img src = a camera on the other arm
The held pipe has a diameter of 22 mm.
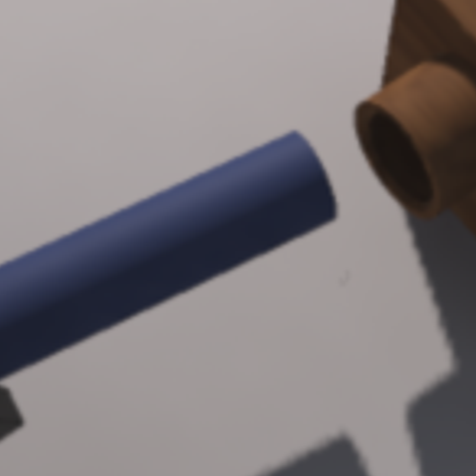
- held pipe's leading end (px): (313, 176)
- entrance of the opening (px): (395, 161)
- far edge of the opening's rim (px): (379, 171)
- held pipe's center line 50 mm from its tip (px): (109, 271)
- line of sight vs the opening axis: 68 degrees
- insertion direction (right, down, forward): [0.80, -0.54, 0.26]
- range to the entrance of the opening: 28.2 cm
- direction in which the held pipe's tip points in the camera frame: [0.88, -0.43, 0.22]
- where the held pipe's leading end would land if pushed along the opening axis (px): (371, 138)

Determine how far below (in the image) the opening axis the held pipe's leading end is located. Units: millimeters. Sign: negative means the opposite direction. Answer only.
-7.2

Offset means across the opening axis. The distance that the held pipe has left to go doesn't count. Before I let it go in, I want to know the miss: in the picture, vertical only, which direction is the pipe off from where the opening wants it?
Up

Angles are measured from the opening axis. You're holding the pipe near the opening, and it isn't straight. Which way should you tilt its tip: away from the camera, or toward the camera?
away

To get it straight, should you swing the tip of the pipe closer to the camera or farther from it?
farther

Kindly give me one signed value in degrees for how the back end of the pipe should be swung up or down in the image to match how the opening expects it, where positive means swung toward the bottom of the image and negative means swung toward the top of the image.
+8°

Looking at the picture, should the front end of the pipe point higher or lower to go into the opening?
higher

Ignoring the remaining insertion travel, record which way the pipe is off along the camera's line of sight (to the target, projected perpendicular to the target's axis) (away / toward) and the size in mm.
Away, 4.5 mm

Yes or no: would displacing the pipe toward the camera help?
Yes
